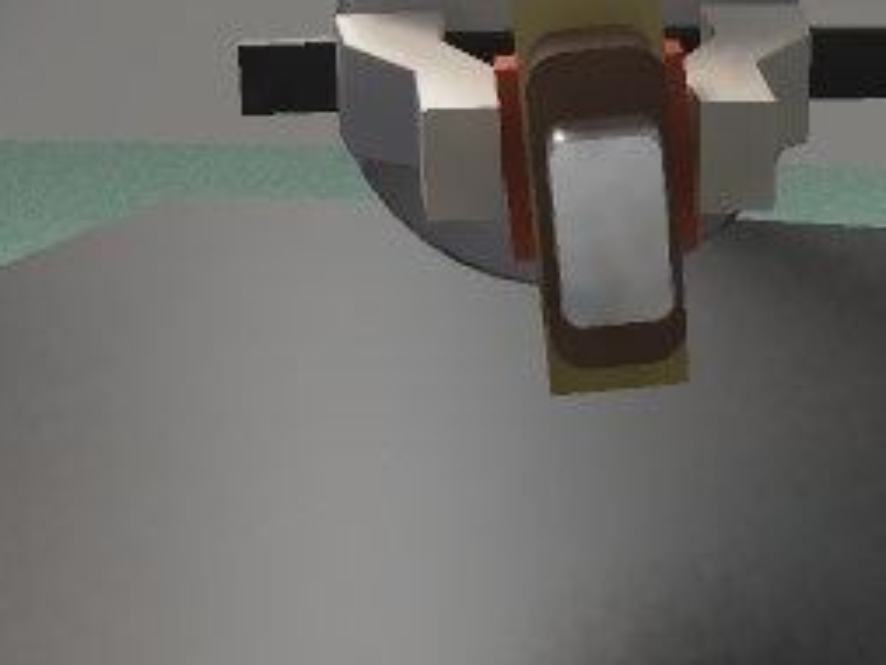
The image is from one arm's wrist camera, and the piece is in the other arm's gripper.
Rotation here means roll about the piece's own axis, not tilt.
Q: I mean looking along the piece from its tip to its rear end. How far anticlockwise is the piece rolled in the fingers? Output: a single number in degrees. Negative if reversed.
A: 4
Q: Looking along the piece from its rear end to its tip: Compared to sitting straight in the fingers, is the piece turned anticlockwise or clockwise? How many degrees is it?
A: 4 deg clockwise
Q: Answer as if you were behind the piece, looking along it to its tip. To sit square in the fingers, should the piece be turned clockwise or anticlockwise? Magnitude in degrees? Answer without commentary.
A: 4 deg anticlockwise
